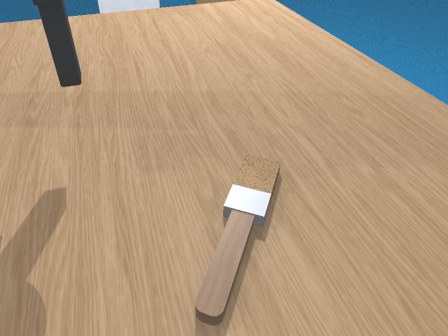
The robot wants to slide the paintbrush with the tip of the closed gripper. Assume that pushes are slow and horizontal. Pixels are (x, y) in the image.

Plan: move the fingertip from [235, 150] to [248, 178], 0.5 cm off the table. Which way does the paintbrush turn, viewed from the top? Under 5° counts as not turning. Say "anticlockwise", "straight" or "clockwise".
clockwise
